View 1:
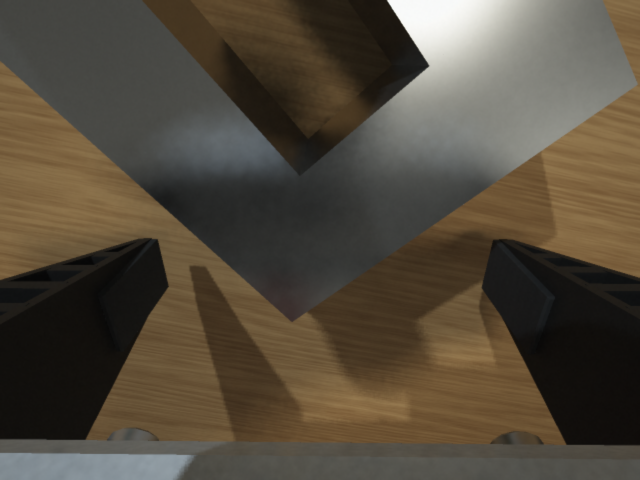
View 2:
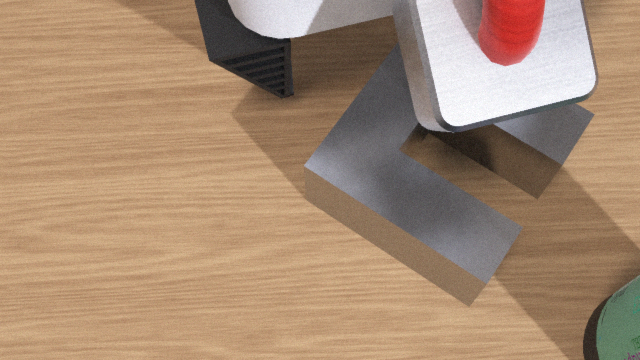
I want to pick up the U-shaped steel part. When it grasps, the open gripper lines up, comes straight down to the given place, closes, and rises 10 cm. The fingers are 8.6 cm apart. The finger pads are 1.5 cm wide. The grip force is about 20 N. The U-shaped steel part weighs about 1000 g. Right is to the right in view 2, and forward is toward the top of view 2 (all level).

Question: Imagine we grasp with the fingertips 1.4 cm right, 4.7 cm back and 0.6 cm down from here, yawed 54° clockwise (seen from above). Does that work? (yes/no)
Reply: yes
